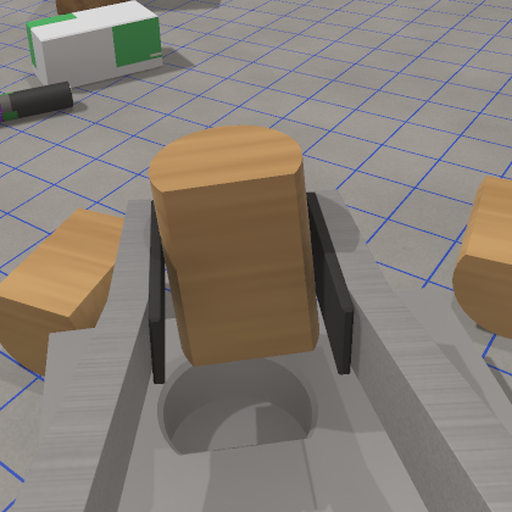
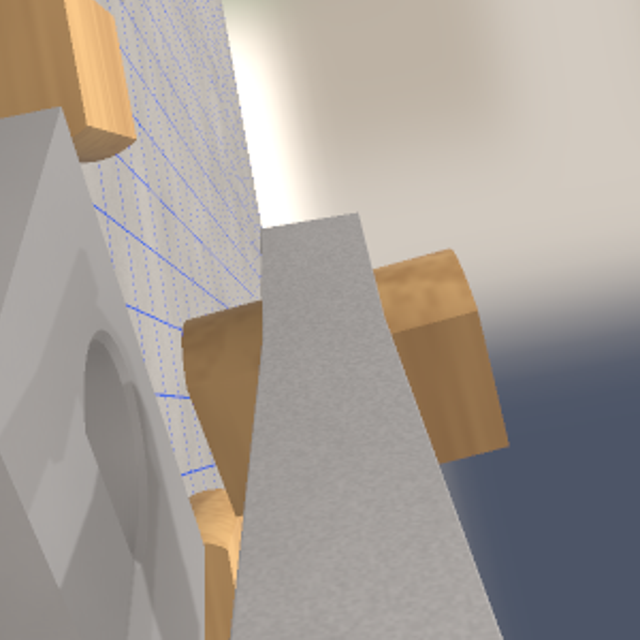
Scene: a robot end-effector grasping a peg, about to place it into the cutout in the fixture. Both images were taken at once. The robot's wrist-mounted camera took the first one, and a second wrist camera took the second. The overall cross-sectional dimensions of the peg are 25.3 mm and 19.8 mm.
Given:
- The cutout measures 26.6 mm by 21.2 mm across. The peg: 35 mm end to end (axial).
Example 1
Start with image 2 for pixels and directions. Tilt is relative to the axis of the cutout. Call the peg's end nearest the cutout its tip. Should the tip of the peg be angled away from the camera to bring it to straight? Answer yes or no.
no
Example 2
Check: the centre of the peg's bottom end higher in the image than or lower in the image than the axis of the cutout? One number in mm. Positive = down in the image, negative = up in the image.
-2
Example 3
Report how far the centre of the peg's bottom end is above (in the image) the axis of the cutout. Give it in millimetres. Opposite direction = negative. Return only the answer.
2
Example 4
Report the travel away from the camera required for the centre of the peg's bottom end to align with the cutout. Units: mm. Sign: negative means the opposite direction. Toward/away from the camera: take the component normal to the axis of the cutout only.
-7
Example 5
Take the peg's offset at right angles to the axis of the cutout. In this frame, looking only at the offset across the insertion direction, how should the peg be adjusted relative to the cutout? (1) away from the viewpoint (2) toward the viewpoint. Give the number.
2
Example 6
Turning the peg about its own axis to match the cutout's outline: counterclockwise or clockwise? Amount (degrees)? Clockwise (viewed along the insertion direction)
counterclockwise, 4°
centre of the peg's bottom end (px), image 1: (249, 330)
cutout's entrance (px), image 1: (236, 404)
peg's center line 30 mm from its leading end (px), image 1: (228, 187)
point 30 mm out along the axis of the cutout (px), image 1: (229, 268)
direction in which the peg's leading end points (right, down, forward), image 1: [0.15, 0.92, 0.37]
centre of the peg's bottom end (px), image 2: (211, 416)
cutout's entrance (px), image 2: (118, 447)
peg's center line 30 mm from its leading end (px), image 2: (439, 356)
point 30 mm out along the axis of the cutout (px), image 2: (362, 402)
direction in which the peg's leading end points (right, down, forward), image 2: [-0.96, 0.27, 0.06]
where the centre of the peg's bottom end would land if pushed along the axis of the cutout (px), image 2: (130, 431)
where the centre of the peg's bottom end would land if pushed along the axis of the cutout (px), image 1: (251, 374)
